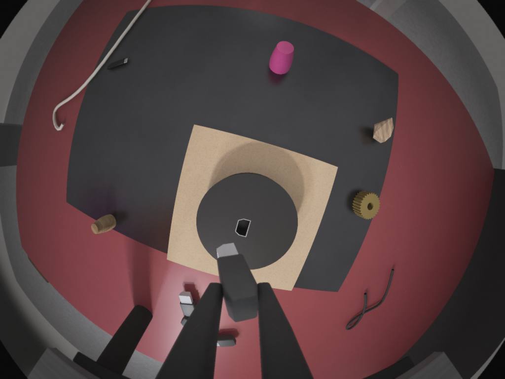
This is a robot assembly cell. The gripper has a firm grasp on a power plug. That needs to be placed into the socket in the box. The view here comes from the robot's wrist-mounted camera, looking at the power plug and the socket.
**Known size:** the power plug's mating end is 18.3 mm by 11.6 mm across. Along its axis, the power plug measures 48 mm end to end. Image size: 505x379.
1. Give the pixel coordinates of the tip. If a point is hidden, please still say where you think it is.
[225, 255]
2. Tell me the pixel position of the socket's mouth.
[242, 227]
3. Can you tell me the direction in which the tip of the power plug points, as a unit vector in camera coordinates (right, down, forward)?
[-0.31, -0.26, 0.92]
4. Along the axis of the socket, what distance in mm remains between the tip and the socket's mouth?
Unclear at this size: roughly 64 to 86 mm. A closer look would settle it.
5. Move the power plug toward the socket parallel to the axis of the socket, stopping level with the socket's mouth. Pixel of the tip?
[234, 219]
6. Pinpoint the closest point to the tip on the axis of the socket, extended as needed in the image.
[238, 266]
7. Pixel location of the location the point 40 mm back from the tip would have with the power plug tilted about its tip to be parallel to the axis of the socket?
[216, 292]
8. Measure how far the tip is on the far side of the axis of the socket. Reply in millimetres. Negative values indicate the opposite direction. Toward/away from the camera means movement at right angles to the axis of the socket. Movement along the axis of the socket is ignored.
-7.3
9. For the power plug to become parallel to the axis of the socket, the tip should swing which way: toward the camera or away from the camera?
away
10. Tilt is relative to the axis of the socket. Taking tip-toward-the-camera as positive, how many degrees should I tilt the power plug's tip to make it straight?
-5 degrees
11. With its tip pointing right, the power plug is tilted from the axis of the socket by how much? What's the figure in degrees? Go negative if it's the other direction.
-18
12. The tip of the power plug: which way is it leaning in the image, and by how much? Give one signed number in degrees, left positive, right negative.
18°
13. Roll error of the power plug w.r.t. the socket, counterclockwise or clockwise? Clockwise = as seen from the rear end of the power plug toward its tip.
counterclockwise
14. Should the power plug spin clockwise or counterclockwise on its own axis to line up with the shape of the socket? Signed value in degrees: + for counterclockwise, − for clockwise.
-17
